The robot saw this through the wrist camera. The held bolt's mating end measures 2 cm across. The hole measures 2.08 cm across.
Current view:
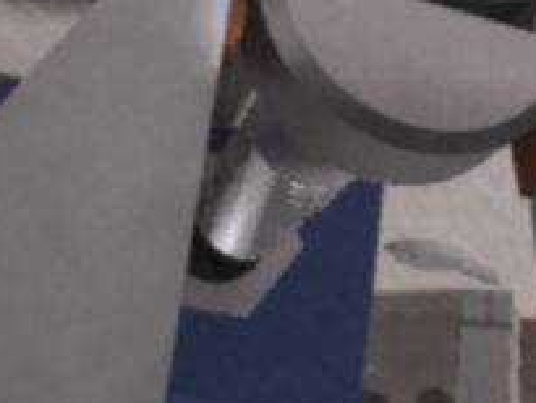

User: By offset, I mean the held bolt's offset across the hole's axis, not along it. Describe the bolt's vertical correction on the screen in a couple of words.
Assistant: Move it down

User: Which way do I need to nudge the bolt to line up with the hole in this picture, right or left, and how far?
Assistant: Left, 4.1 mm

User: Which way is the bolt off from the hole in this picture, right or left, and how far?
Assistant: Right, 4.1 mm

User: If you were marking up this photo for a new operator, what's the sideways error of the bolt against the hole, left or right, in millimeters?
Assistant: Right, 4.1 mm
